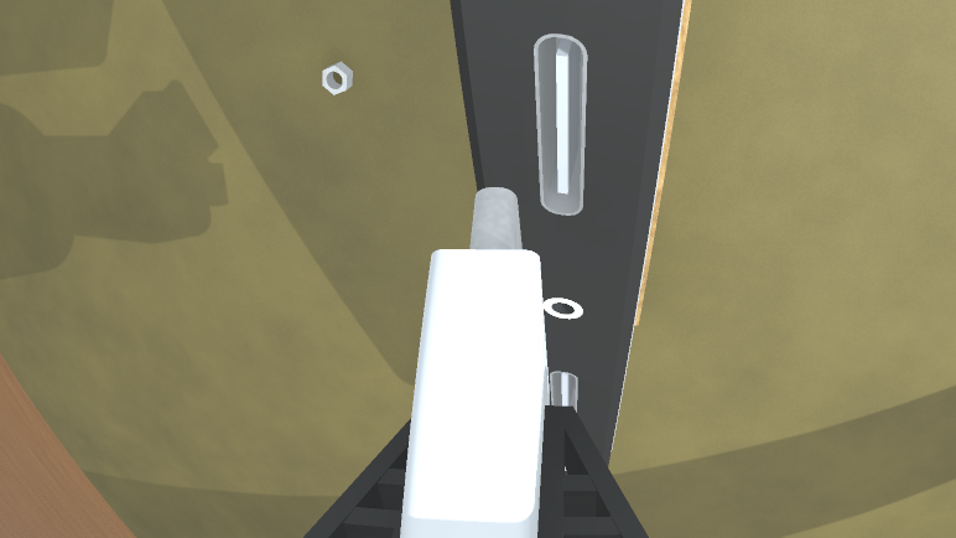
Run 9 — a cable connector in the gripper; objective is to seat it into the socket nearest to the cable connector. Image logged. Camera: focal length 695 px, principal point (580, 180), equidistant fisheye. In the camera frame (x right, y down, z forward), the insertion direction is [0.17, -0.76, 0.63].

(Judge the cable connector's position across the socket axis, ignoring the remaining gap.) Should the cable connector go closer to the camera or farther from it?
Closer
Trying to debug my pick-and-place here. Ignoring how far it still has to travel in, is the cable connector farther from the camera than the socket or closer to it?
Farther
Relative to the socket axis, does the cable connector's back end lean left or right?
Right
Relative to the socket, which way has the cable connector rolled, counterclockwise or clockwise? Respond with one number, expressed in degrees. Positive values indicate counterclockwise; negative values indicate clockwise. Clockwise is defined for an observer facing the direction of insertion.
0
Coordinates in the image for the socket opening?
(561, 136)
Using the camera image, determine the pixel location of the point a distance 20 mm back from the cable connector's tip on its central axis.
(496, 427)
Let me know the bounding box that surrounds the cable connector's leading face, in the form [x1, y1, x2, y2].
[476, 186, 529, 322]
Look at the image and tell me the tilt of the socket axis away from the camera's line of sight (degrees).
48
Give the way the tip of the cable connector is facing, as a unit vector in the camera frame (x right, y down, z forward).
[-0.01, -0.77, 0.64]
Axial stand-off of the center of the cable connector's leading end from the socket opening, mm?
13.2 mm
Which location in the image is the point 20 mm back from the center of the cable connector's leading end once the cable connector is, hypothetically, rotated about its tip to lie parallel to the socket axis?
(463, 423)
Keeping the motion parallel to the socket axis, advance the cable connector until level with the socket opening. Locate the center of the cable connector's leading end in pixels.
(529, 179)
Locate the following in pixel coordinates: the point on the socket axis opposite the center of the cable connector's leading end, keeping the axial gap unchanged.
(538, 225)
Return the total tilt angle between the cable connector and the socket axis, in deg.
10
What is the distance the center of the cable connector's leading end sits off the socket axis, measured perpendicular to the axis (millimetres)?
9.7
